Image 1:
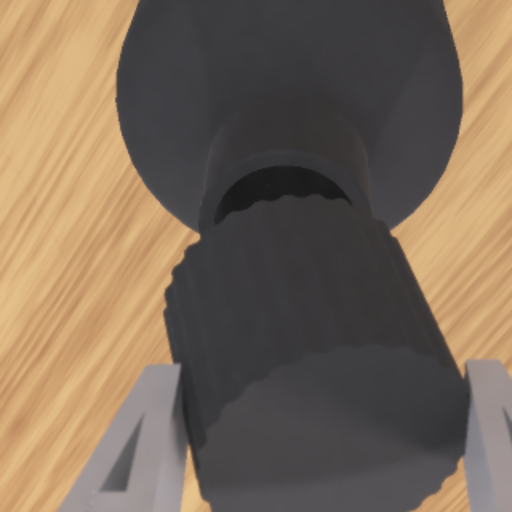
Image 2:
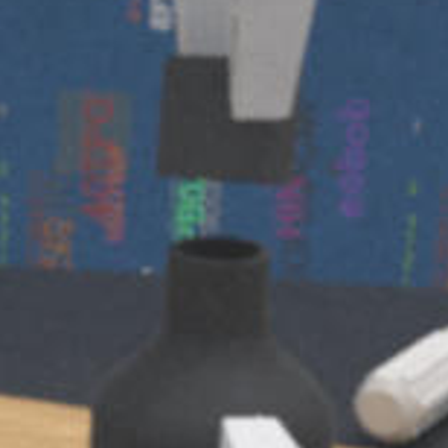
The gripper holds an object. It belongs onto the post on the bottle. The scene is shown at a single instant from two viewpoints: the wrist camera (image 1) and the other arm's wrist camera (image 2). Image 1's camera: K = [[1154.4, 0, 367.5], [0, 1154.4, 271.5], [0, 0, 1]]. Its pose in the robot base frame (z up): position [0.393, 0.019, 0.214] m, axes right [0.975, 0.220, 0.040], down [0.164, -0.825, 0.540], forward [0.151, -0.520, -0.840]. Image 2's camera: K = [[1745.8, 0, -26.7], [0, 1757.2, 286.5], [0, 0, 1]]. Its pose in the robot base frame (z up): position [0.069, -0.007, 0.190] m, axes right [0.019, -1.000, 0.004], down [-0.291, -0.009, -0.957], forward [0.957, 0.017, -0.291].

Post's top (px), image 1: (286, 229)
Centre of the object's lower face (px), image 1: (287, 296)
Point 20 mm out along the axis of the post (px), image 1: (282, 327)
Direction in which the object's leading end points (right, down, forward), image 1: [-0.26, -0.62, 0.74]
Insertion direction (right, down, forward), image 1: [-0.04, -0.54, 0.84]
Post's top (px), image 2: (219, 248)
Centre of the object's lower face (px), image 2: (223, 180)
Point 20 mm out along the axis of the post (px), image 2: (223, 149)
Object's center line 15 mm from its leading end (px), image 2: (229, 103)
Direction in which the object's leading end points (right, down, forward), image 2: [-0.07, 1.00, 0.05]
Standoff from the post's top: 13.7 mm
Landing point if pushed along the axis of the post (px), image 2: (220, 247)
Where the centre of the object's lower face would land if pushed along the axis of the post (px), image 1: (289, 232)
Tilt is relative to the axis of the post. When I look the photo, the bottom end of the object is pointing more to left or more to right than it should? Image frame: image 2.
left
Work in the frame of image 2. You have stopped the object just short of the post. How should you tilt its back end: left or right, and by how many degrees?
Left, 2°
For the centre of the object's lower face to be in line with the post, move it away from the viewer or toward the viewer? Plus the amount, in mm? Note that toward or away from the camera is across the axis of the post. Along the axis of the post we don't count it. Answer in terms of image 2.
Toward, 0.6 mm
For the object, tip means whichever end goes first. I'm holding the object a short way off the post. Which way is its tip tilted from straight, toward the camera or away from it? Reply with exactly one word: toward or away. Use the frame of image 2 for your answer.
toward
